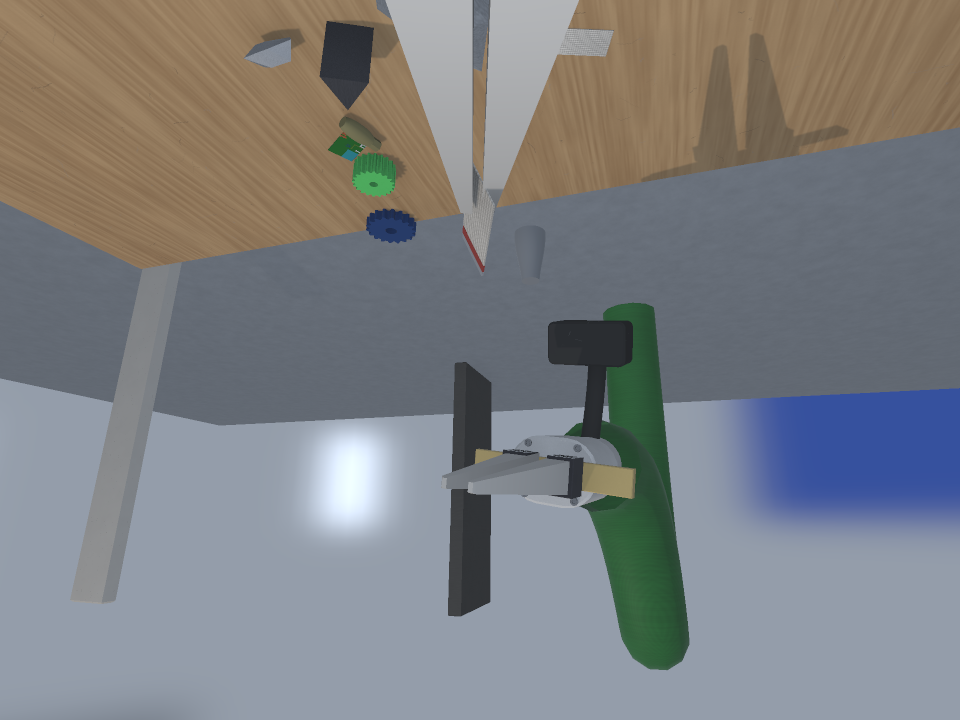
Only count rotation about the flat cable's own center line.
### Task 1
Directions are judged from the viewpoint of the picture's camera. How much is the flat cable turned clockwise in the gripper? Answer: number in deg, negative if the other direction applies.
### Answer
-26
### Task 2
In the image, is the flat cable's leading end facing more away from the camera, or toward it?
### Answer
Away
